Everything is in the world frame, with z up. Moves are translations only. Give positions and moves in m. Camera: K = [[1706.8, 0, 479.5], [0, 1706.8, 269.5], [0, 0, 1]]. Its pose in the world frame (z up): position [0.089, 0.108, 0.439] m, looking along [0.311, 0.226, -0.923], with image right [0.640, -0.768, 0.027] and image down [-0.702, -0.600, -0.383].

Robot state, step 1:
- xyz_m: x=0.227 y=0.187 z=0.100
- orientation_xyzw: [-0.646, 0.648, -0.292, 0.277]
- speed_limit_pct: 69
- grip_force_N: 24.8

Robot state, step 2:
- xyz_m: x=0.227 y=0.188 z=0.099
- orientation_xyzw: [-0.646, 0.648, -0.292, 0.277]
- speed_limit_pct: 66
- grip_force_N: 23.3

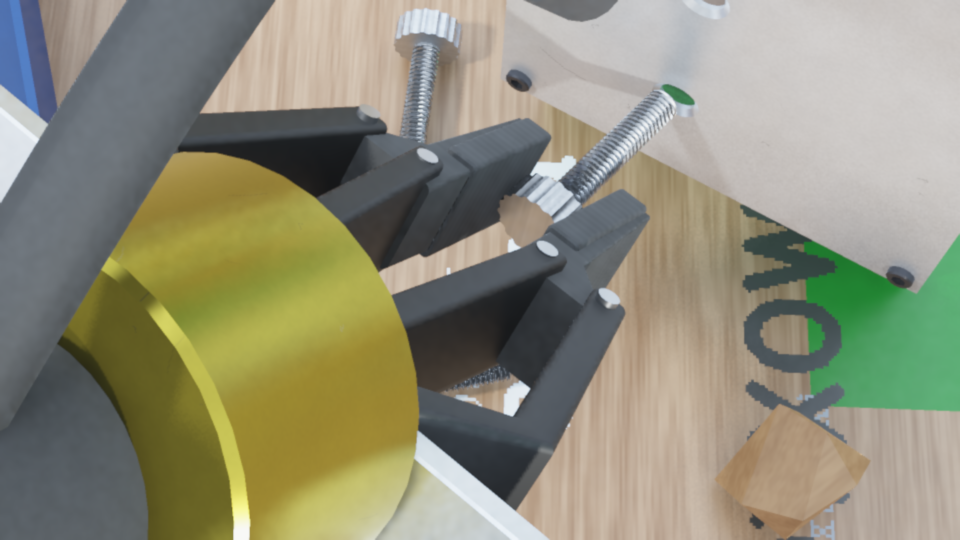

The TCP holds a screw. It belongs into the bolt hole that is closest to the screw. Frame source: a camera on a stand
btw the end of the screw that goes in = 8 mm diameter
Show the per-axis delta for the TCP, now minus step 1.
x=0.000 y=0.001 z=-0.001
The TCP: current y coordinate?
0.188 m
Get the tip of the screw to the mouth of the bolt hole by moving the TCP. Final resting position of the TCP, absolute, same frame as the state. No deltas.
x=0.230 y=0.187 z=0.098
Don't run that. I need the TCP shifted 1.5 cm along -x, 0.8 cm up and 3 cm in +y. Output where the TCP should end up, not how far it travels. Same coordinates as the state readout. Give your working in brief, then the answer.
Now at x=0.227 y=0.188 z=0.099
Move by x=-0.015 y=0.030 z=0.008
x: 0.227 - 0.015 = 0.212
y: 0.188 + 0.030 = 0.218
z: 0.099 + 0.008 = 0.107
Answer: x=0.212 y=0.218 z=0.107
